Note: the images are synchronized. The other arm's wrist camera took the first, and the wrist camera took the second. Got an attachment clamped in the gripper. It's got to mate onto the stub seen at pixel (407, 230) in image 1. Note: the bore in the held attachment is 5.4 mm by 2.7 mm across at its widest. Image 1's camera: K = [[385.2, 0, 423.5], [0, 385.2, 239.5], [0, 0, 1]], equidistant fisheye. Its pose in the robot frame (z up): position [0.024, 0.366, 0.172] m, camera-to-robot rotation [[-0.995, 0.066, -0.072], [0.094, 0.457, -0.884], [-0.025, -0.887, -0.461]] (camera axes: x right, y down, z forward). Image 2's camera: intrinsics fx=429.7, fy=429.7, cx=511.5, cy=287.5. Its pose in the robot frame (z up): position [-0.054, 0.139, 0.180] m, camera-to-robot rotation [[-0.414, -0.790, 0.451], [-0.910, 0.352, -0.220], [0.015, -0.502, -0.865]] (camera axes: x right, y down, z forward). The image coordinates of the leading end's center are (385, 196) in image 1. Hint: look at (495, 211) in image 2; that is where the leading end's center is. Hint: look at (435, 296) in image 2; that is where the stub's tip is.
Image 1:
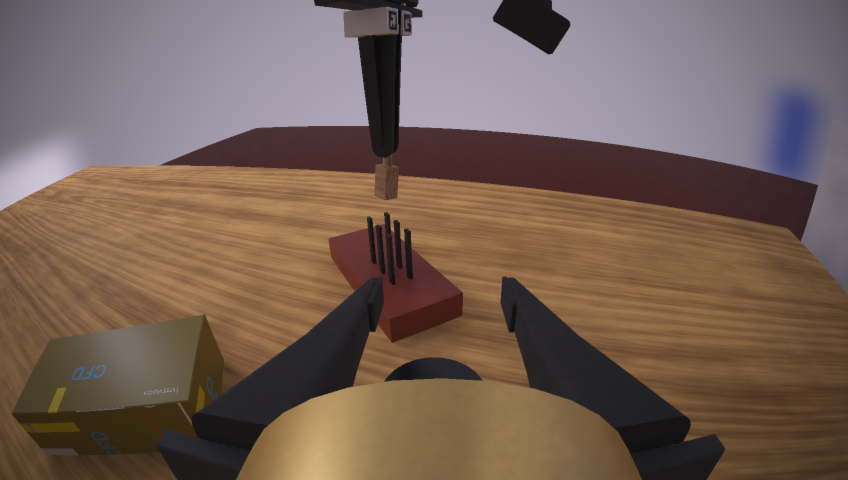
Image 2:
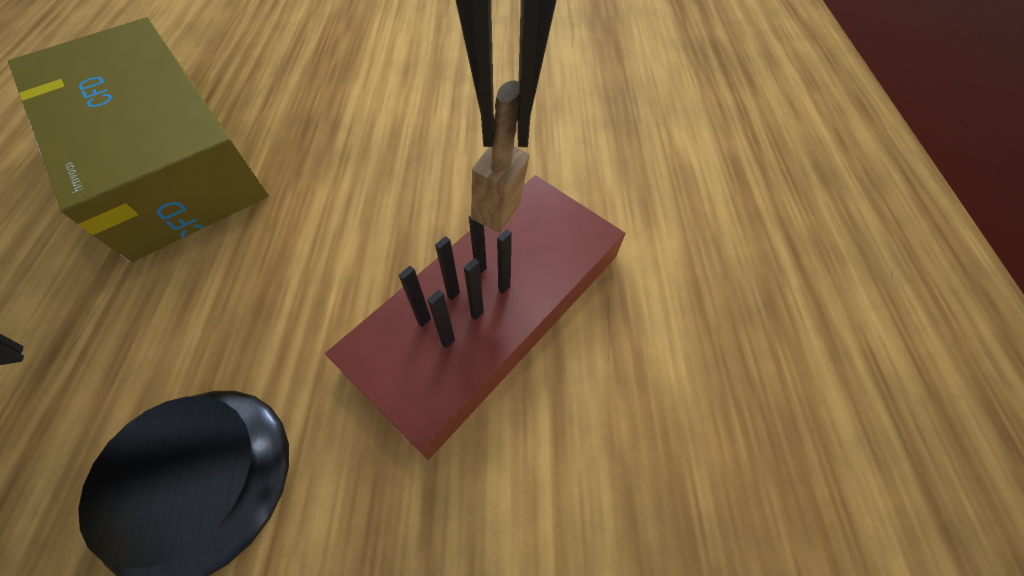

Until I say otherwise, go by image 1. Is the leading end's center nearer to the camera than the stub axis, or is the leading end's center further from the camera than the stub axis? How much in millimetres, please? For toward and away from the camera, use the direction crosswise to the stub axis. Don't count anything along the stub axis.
Further, 27.3 mm
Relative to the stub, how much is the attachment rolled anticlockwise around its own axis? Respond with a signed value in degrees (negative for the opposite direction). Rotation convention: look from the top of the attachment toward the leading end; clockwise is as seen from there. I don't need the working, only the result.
13
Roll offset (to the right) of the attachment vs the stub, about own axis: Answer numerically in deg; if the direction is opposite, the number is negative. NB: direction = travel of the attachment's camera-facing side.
13
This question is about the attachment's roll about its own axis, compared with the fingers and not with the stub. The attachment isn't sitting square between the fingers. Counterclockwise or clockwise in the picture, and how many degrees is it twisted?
Clockwise, 29°
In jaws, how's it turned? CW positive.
+29°
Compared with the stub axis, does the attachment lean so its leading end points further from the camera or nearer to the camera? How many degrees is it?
Nearer, 3°
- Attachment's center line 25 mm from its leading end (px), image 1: (387, 163)
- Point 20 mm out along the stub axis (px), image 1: (406, 202)
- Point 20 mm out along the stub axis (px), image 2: (425, 262)
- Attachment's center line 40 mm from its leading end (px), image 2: (506, 112)
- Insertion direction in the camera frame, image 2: [-0.01, 0.50, 0.86]
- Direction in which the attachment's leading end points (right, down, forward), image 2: [-0.10, 0.43, 0.90]
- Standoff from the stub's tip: 14.5 mm
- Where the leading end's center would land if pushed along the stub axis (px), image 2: (496, 238)
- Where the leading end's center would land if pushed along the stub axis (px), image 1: (387, 215)
